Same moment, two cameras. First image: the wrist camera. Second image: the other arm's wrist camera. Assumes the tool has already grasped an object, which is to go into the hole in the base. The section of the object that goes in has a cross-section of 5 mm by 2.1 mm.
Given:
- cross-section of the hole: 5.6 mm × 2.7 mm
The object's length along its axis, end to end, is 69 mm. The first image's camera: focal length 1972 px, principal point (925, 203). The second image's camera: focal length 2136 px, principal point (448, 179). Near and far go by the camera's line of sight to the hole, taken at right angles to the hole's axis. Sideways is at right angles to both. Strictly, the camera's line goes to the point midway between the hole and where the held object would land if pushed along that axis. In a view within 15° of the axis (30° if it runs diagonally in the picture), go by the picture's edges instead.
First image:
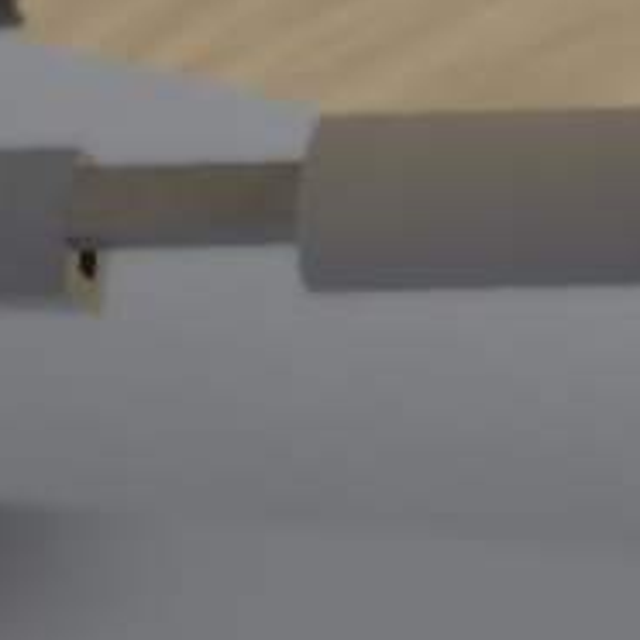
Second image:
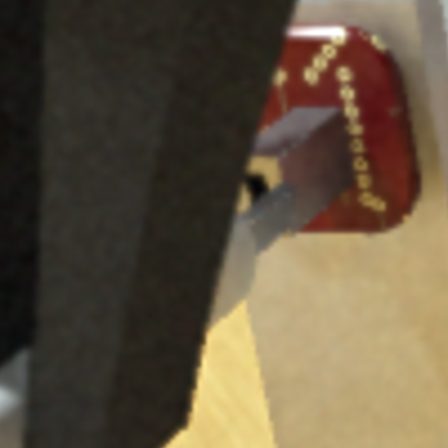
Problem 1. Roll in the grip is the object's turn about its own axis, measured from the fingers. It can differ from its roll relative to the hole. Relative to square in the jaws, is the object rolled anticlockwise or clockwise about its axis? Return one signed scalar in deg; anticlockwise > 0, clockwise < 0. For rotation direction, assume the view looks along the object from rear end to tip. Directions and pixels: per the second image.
0
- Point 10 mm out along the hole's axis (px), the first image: (259, 227)
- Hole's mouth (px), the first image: (90, 232)
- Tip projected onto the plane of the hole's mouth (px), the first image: (69, 208)
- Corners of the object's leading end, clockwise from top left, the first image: (77, 162), (89, 183), (70, 254), (57, 233)
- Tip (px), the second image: (287, 203)
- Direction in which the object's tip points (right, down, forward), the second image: [0.39, -0.36, 0.85]
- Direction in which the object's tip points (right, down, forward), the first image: [-1.00, 0.02, -0.01]
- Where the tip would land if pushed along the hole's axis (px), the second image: (288, 202)
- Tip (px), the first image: (73, 208)
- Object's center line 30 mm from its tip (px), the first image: (588, 195)
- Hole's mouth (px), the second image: (259, 197)
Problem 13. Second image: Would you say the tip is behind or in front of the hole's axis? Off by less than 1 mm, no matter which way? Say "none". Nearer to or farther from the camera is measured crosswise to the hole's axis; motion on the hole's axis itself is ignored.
In front
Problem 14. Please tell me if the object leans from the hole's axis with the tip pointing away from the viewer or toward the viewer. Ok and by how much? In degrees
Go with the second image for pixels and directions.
Away, 2 degrees
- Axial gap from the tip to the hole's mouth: 0.3 mm
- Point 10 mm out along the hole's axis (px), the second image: (211, 235)
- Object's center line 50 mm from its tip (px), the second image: (22, 423)
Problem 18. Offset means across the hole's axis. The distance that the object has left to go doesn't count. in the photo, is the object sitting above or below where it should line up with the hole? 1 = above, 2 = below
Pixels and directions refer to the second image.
2
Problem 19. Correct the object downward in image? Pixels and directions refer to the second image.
No
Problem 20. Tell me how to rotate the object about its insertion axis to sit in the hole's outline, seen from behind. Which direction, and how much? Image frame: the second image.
Counterclockwise, 18 degrees
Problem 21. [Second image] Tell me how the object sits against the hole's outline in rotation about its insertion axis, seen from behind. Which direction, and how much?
Clockwise, 18 degrees
